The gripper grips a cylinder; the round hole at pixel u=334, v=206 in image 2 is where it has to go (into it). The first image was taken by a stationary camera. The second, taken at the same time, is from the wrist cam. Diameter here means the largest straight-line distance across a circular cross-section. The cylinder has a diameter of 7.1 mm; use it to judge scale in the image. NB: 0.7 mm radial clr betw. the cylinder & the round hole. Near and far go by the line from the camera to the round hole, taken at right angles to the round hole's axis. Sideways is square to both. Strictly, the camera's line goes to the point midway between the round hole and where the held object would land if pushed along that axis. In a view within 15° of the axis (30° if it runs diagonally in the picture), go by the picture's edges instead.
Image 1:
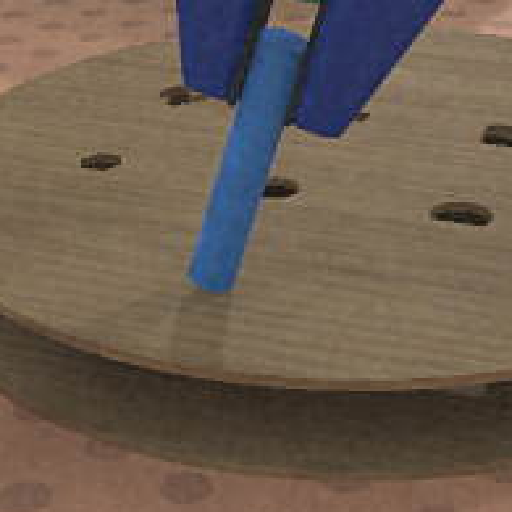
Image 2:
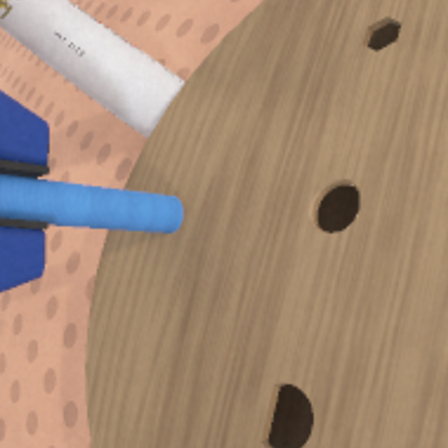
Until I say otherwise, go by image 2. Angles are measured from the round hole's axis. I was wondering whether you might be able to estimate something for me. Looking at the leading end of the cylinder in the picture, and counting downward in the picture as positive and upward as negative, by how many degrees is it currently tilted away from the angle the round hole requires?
-16°
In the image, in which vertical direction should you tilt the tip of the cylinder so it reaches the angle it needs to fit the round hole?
Down
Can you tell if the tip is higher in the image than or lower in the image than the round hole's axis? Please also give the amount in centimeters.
1.54 cm lower
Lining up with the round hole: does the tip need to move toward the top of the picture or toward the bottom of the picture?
Up
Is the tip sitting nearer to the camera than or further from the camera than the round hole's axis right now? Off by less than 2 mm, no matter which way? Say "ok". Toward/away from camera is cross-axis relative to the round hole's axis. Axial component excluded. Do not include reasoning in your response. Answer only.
Further
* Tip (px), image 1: x=211, y=278
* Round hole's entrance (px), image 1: x=273, y=187
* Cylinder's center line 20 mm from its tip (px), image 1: x=245, y=165
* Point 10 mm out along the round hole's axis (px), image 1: x=273, y=133
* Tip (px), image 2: x=171, y=214
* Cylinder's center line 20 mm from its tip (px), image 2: x=83, y=206
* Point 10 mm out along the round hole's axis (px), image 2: x=299, y=179
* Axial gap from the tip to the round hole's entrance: 0.12 cm
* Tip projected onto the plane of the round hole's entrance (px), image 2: x=175, y=216
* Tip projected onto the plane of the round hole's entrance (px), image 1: x=211, y=285
